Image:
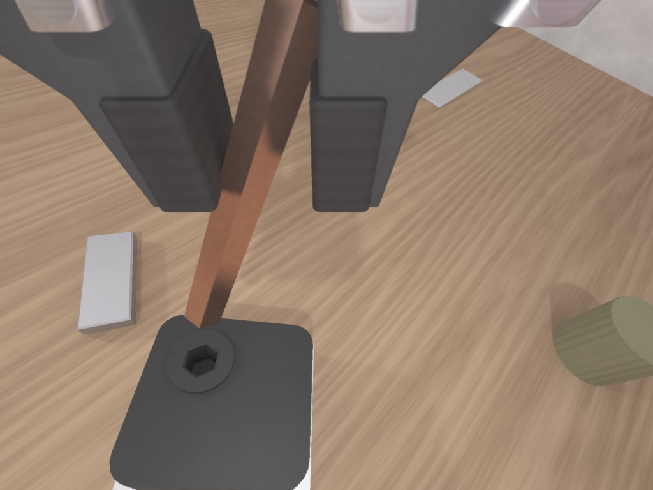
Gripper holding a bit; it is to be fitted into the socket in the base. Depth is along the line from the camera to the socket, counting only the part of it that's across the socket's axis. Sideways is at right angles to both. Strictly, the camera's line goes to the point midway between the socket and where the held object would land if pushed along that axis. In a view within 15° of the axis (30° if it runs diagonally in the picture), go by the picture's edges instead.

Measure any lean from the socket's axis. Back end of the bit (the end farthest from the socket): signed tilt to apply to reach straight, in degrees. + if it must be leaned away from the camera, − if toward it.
-2°

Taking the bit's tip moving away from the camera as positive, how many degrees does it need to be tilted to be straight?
2°

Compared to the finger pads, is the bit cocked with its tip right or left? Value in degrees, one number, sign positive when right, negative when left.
-24

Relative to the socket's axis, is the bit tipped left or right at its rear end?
Right

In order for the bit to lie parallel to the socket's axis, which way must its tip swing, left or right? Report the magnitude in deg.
Right, 17°

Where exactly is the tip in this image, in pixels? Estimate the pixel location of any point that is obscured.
(203, 313)

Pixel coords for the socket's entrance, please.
(201, 359)

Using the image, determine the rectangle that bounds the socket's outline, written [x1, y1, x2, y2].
[184, 344, 217, 374]

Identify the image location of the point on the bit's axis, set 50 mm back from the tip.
(265, 116)

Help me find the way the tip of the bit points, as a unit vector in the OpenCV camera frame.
[-0.40, 0.72, 0.57]

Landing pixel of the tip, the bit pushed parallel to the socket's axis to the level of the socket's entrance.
(212, 356)

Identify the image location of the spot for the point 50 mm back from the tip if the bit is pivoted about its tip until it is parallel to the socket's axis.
(161, 112)

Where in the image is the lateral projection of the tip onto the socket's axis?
(189, 315)
